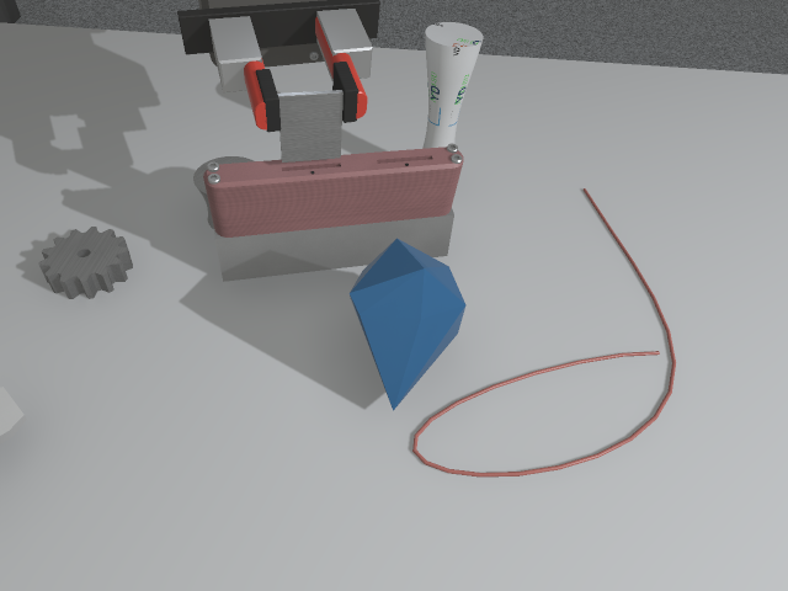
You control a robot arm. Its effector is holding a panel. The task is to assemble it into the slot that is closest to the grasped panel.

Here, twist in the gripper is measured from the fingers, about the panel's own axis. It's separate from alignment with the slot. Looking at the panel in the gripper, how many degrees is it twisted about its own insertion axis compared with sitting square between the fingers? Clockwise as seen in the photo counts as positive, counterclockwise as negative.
4°
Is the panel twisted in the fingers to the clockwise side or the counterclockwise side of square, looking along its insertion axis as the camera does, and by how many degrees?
the clockwise side, 4 degrees
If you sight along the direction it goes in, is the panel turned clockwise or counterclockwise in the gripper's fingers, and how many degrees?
Clockwise, 4 degrees
